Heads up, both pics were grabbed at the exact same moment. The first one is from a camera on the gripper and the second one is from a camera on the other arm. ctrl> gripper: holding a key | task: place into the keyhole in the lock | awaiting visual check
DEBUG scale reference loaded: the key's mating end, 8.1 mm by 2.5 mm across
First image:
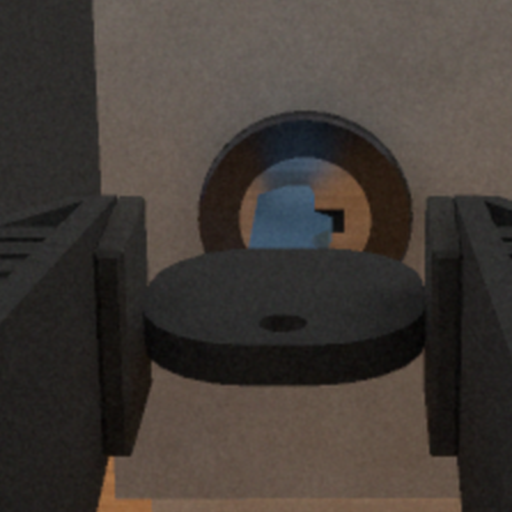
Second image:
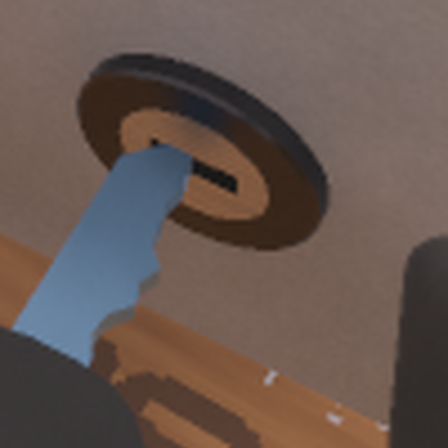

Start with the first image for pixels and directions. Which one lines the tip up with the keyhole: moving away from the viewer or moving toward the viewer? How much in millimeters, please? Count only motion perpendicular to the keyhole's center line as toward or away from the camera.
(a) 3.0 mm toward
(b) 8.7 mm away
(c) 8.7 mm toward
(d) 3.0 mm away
d
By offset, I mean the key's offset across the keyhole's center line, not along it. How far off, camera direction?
3.0 mm too close to the camera.
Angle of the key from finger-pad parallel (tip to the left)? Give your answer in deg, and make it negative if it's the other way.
0.2
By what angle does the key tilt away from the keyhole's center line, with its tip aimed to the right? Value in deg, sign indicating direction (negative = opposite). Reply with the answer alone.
-0.1
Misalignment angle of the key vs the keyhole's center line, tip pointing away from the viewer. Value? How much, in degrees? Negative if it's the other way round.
0.7
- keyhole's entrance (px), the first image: (305, 220)
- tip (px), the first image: (298, 197)
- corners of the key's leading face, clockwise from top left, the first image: (286, 186), (309, 186), (309, 208), (286, 209)
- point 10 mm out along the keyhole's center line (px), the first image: (302, 252)
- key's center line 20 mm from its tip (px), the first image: (291, 260)
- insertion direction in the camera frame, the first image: [0.00, -0.29, 0.96]
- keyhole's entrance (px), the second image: (193, 165)
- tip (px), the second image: (179, 157)
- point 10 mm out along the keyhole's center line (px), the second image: (138, 256)
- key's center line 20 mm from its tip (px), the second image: (64, 344)
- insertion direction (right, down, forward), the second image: [0.53, -0.71, 0.47]
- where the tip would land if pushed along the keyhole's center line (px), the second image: (188, 143)
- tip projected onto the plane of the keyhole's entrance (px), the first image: (298, 193)
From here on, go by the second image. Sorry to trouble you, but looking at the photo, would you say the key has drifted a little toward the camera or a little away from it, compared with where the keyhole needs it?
toward
